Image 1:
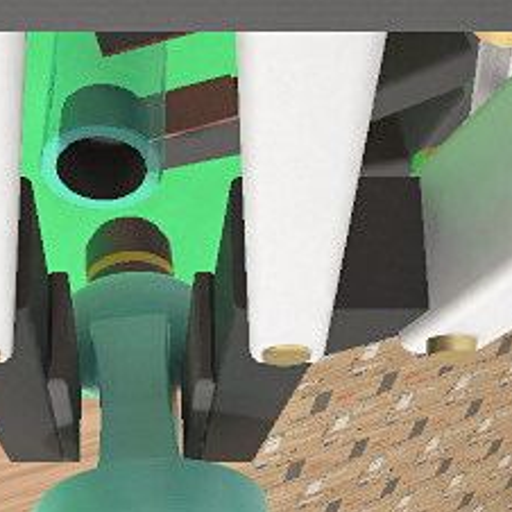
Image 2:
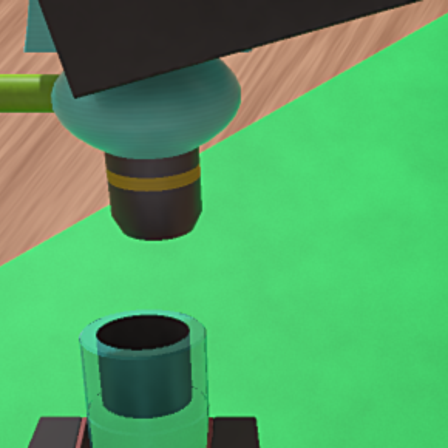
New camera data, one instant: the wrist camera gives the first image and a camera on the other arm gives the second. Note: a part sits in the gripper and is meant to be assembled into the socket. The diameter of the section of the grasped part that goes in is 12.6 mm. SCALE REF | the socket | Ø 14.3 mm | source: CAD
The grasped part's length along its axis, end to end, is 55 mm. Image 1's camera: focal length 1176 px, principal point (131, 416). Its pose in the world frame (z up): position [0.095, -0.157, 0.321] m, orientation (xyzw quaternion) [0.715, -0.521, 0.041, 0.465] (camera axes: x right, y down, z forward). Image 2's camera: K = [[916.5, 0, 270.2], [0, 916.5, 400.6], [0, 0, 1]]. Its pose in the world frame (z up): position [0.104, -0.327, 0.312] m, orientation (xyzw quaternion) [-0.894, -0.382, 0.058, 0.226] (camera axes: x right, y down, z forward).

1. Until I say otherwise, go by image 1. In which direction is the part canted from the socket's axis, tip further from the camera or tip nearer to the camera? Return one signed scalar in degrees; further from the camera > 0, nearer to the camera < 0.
+0.5

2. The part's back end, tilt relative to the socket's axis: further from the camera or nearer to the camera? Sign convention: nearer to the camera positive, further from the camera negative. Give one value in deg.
+0.5

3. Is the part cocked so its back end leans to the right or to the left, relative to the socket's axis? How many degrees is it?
Right, 5.9°

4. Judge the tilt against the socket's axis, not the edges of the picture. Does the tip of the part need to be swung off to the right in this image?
Yes.

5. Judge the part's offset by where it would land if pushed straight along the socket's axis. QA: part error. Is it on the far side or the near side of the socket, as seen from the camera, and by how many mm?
Near side, 5 mm

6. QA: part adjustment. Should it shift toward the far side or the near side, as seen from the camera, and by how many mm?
Far side, 5 mm

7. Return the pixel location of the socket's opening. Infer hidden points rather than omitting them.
(101, 169)

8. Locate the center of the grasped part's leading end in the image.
(126, 240)

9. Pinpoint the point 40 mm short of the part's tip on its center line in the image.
(146, 481)

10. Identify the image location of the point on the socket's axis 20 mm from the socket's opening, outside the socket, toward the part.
(94, 269)

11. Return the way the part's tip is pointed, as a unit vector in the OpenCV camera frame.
[-0.06, -0.85, 0.53]

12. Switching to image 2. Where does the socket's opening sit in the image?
(143, 331)

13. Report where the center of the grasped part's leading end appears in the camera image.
(158, 226)

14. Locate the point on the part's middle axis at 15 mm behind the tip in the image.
(149, 118)

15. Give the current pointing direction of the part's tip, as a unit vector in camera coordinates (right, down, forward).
[0.01, 0.84, 0.54]

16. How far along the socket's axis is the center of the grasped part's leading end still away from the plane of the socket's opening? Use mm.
18 mm

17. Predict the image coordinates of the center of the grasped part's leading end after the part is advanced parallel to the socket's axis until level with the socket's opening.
(165, 345)

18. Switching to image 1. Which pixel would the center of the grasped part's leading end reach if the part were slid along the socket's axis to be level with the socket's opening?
(131, 149)

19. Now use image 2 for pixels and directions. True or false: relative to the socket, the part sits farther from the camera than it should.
False
